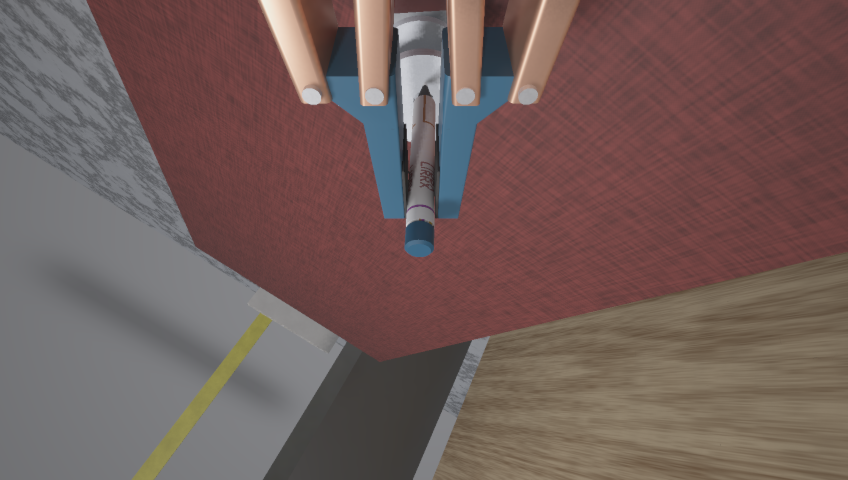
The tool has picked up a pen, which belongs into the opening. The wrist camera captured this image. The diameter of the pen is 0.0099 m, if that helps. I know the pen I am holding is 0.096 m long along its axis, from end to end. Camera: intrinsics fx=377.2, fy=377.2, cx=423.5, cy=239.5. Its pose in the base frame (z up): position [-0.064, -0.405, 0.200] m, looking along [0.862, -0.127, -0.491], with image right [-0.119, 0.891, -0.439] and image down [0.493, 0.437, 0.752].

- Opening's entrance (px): (423, 100)
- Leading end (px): (425, 82)
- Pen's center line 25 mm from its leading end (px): (424, 115)
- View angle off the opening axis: 35°
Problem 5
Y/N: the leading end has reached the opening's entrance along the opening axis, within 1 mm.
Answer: Yes
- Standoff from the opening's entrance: 0.2 mm
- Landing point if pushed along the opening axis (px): (425, 82)
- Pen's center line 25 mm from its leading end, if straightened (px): (427, 116)
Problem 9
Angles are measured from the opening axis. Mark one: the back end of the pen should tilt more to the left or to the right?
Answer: right
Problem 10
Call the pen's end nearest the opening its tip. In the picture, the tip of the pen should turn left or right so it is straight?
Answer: left
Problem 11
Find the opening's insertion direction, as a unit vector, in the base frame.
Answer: [0.08, -0.47, -0.88]
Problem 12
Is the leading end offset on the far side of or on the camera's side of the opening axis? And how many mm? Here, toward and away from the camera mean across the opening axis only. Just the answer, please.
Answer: 9.9 mm to the camera's side
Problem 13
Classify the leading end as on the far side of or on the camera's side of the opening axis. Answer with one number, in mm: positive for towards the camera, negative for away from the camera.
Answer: +9.9
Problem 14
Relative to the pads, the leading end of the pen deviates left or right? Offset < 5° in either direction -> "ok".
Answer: ok
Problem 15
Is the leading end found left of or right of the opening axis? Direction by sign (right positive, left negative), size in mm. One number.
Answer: +1.4
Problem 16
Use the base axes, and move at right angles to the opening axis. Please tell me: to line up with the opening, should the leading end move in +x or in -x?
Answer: +x
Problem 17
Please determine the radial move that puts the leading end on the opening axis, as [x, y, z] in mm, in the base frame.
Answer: [10.0, 0.7, 0.6]
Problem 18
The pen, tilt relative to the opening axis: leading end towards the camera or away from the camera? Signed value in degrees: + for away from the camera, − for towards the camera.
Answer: +1
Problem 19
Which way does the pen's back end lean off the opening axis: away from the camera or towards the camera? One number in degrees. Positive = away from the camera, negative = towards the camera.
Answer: -1
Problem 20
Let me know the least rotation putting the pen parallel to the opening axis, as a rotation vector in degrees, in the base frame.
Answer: [-4, 0, 0]
